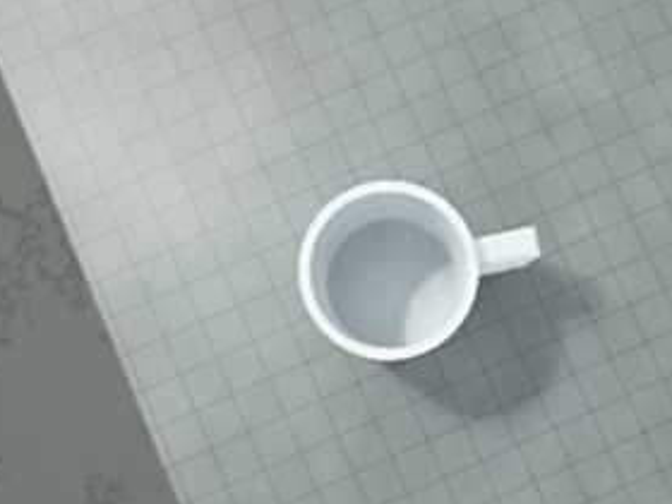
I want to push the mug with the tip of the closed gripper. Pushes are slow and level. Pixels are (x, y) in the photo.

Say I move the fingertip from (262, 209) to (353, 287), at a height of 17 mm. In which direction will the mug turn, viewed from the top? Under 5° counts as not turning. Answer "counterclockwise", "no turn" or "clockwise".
counterclockwise
